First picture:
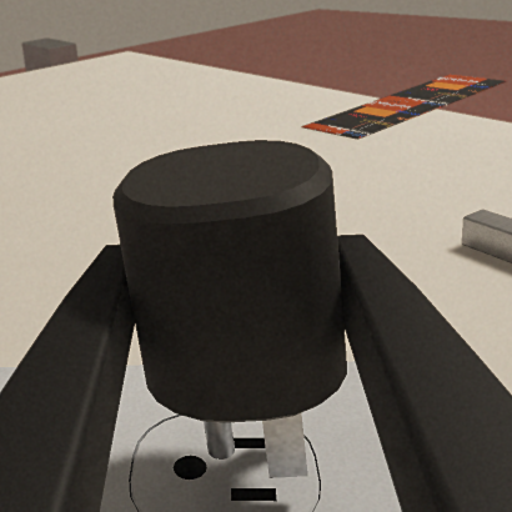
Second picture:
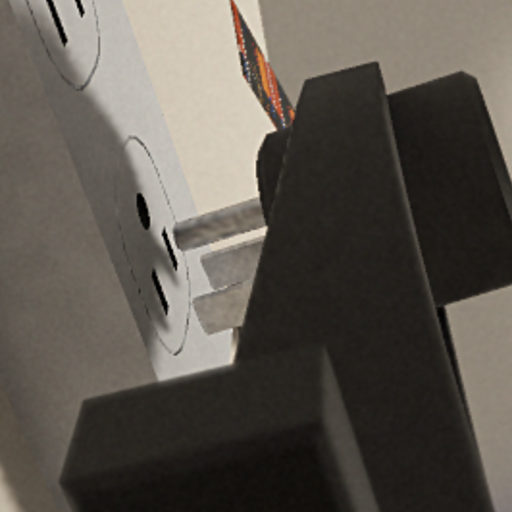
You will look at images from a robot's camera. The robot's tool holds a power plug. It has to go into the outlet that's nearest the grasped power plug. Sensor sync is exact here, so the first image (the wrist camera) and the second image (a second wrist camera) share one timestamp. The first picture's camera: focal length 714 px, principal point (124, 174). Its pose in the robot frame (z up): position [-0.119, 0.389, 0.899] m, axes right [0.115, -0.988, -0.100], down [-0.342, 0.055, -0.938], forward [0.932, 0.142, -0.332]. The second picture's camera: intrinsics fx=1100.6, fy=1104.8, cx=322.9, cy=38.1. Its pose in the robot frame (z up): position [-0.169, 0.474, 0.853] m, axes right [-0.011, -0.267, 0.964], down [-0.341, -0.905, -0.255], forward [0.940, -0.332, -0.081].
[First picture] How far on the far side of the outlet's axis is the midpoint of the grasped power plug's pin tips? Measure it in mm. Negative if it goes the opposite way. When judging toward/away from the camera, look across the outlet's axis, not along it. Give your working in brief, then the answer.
The first picture: tip at (255, 450), outlet at (222, 467)
The second picture: tip at (190, 268), outlet at (155, 242)
Let g be the gap along the axis, d the offset away from the first picture's camera, and s the offset to the right in the first picture
s ≈ 5.9 mm
In the first picture it looks 2.7 mm out along the axis: 0.74 g + 0.67 d - 0.02 s = 2.7
In the second picture it looks 4.6 mm out along the axis: 0.96 g + 0.24 d + 0.13 s = 4.6
Solving: g = 4.1 mm, d = -0.3 mm
Answer: -0.3
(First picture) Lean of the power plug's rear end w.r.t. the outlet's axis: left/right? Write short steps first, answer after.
Tip at (255, 450)
50 mm back along its center line: (220, 187)
If it were straight, that would be at (242, 185)
The difference has a component of 21.7 px left
At about 6.61 px/mm, that's 21.7 / 6.61 = 3.3 mm
Its rear end leans asin(3.3 / 50) = 4° that way, so its tip points right
Answer: Left
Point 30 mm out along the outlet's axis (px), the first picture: (212, 322)
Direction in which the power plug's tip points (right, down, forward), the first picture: [0.17, 0.93, 0.33]
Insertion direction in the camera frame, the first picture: [0.10, 0.94, 0.33]
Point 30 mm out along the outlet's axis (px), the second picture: (336, 197)
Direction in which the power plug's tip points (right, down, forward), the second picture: [-0.94, 0.31, 0.11]
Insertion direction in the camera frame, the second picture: [-0.96, 0.25, 0.08]
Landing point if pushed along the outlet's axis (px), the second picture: (166, 274)
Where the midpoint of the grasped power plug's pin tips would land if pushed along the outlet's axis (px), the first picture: (256, 468)
